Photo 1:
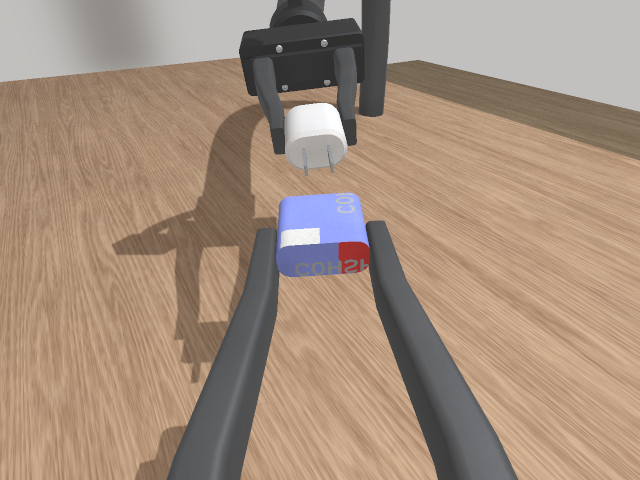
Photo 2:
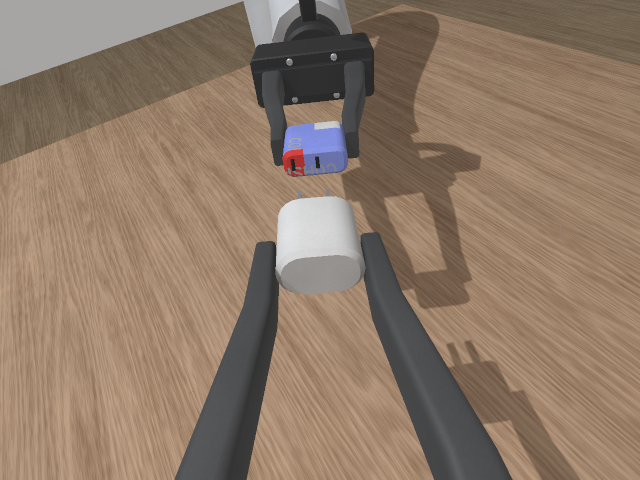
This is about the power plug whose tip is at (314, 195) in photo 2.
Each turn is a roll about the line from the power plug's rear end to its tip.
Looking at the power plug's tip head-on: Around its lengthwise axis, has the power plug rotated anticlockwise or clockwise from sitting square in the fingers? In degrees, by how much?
0.0 degrees
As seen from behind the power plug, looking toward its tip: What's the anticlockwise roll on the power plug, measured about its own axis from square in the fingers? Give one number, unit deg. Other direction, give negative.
0.0
